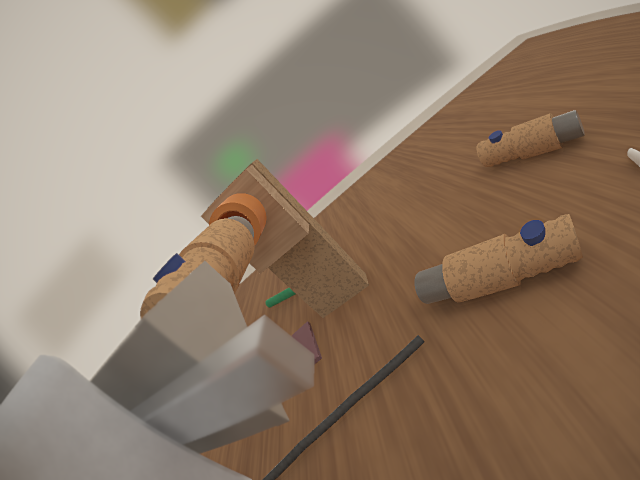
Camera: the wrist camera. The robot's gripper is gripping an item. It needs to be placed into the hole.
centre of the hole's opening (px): (234, 228)
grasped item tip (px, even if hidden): (237, 232)
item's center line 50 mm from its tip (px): (215, 261)
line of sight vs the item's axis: 22°
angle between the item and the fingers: 6°
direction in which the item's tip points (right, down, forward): [-0.03, -0.32, 0.95]
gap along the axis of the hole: 17.3 mm
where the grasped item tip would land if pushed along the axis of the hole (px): (243, 224)
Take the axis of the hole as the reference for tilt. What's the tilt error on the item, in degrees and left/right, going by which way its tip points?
2° left
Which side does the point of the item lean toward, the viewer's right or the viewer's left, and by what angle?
The viewer's left, 2°
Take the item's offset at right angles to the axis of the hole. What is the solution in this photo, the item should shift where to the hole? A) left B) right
A
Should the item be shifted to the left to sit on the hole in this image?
Yes
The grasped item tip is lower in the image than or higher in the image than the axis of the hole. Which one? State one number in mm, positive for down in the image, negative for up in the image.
-3.5
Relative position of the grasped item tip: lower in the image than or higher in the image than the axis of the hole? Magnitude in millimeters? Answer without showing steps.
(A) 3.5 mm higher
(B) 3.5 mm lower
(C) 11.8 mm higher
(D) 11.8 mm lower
A
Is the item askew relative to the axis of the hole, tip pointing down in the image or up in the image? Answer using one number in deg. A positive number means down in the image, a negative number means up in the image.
4
